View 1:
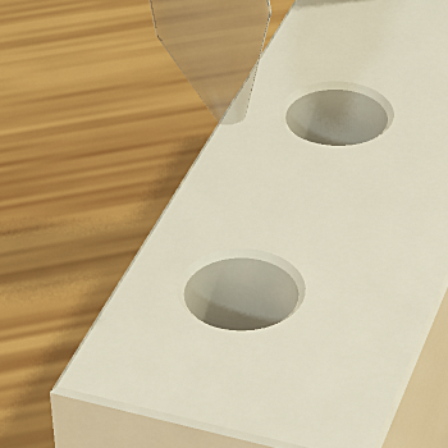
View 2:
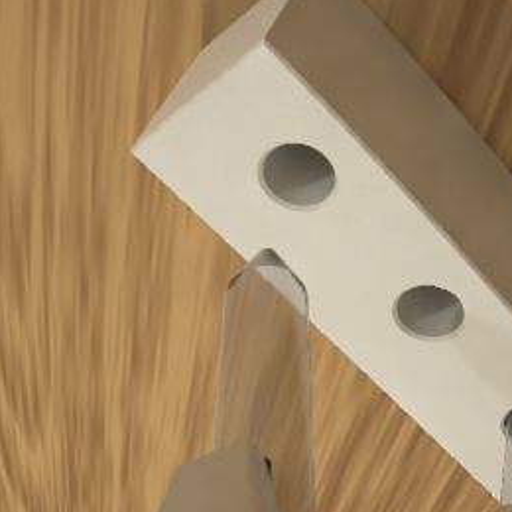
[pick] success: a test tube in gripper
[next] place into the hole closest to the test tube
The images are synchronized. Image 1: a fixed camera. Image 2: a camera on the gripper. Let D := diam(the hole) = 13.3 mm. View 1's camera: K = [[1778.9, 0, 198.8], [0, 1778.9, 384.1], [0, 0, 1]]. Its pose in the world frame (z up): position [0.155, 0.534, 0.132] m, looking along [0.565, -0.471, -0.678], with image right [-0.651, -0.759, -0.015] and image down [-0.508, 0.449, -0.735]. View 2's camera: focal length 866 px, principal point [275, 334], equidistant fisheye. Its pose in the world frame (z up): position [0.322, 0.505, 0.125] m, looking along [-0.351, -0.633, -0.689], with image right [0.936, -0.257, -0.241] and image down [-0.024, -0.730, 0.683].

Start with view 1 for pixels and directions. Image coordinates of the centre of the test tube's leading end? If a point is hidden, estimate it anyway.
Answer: [231, 118]
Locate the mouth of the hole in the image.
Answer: [241, 288]
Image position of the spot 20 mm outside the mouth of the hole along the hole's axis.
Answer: [241, 145]
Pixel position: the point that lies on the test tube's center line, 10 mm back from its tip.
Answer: [214, 30]
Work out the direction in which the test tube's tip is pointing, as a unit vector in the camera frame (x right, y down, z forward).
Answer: [0.18, 0.83, 0.52]
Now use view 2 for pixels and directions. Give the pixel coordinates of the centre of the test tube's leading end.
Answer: [267, 255]
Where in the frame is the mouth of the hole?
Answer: [297, 177]
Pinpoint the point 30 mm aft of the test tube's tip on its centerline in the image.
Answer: [264, 392]
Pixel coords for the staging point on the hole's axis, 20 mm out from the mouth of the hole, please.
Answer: [269, 246]
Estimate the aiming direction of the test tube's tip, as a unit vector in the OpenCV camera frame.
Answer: [0.00, -0.65, 0.76]
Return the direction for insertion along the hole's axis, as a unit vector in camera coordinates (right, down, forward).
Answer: [0.24, -0.68, 0.69]
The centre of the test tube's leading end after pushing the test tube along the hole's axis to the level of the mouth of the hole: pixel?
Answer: [300, 173]
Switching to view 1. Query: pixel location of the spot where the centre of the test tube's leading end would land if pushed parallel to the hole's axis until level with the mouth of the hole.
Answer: [231, 288]
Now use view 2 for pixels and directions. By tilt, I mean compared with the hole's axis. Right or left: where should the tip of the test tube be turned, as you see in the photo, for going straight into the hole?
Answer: right
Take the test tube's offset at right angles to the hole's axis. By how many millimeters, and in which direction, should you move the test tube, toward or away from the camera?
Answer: 1.1 mm away from the camera
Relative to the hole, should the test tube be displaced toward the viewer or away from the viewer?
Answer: Away from the viewer
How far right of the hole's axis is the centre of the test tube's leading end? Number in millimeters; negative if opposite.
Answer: 0.1
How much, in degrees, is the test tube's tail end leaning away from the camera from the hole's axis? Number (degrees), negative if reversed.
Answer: -8.1
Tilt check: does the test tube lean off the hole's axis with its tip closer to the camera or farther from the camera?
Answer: Farther
